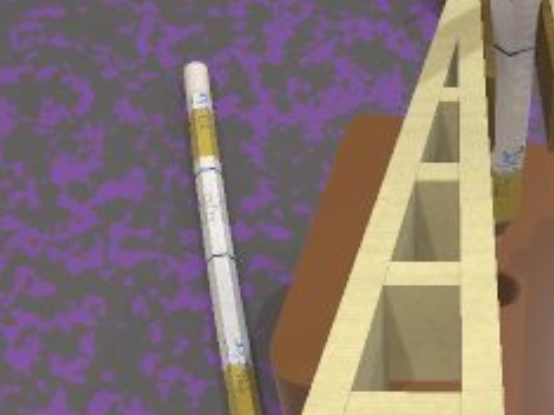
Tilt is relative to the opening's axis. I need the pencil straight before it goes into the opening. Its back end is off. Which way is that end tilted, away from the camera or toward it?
Toward the camera.
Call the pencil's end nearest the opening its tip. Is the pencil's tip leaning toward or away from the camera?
It's leaning away from the camera.
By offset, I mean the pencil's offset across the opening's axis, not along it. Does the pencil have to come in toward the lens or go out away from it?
in
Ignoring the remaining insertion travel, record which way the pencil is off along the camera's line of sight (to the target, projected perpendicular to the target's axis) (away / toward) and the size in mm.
Away, 2.0 mm
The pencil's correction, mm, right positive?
2.1 mm
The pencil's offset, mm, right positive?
-2.1 mm
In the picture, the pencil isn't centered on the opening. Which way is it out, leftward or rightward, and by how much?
Leftward, 2.1 mm
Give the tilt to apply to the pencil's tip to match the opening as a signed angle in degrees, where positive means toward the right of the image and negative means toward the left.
-3°
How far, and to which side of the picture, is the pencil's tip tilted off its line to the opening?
3° to the right
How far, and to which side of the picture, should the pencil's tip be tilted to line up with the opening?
3° to the left
